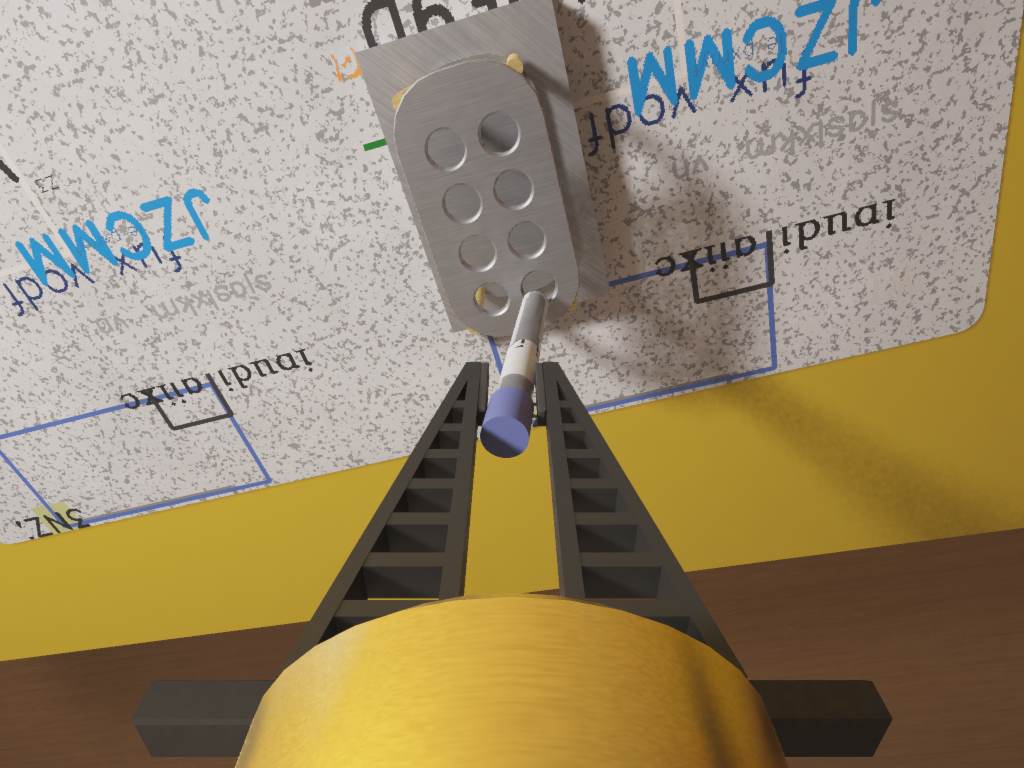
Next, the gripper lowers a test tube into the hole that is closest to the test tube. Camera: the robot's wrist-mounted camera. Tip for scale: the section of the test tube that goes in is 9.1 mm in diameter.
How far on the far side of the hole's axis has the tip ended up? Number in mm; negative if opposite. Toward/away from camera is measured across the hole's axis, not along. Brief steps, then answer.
Tip at (535, 302), hole at (539, 287)
Gap along the axis ≈ 2.9 mm
Pushed straight in, it lands at (535, 299)
Its miss has a component of 11.2 px away from the camera
Scale that way ≈ 2.68 px/mm
Offset = 11.2 / 2.68 = 4.2 mm
So: 4.2
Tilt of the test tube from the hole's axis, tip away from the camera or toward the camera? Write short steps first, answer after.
If it were straight, the test tube would be seen about 23° from end-on
It's seen about 20° from end-on
Its tail end leans 23 - 20 = 3° toward the camera, so its tip points away from the camera
So: away
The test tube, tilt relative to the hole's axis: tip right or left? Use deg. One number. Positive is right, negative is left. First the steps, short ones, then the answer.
Tip at (535, 302)
50 mm back along its center line: (521, 364)
If it were straight, that would be at (541, 373)
The difference has a component of 19.5 px left
At about 3.63 px/mm, that's 19.5 / 3.63 = 5.4 mm
Its tail end leans asin(5.4 / 50) = 6° that way, so its tip points right
So: 6
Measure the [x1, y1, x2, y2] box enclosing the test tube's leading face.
[523, 291, 547, 313]
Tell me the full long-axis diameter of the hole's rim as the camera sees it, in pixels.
34 px
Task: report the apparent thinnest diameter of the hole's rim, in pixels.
32 px
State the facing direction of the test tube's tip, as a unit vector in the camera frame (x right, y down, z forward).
[0.11, -0.46, 0.88]
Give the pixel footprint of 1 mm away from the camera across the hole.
2.7
